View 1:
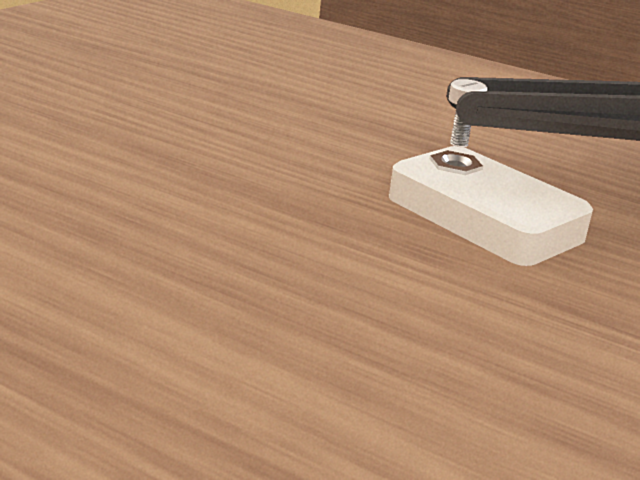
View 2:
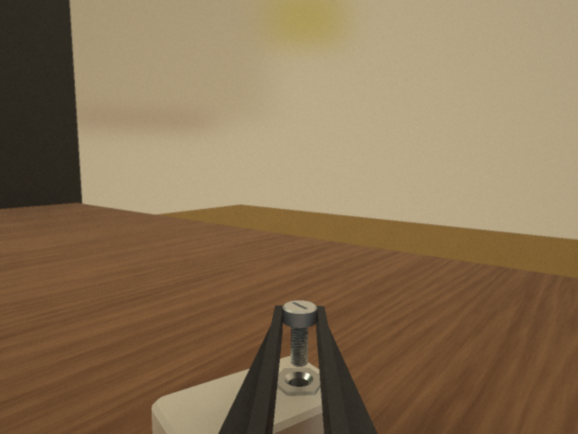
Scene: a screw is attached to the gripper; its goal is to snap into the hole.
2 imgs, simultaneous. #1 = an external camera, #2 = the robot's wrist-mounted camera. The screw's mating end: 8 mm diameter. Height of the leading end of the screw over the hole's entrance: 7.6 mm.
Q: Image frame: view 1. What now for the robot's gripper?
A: It's lined up and straight, so slide it straight in.

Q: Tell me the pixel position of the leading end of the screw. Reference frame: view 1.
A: [459, 144]

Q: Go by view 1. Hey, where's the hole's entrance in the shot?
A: [456, 160]

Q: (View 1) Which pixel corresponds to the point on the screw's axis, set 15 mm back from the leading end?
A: [464, 111]

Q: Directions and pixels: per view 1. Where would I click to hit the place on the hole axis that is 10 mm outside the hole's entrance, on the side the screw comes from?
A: [460, 139]

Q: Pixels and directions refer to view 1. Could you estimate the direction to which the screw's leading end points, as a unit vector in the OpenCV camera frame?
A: [-0.09, 0.89, 0.46]

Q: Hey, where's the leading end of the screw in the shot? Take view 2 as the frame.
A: [299, 363]

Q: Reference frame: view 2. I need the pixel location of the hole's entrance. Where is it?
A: [298, 379]

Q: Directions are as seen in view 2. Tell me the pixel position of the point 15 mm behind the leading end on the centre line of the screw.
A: [299, 331]

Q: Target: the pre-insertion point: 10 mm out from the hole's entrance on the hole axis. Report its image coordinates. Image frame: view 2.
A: [298, 358]

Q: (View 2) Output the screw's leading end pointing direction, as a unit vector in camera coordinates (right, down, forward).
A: [-0.01, 0.99, 0.14]

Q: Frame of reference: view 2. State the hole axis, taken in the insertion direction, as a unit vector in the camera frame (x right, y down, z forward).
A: [-0.01, 0.99, 0.14]

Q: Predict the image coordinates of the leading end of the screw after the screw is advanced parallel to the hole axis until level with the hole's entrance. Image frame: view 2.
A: [299, 379]

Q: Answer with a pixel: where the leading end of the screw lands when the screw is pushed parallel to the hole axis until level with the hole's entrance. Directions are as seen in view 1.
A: [456, 160]
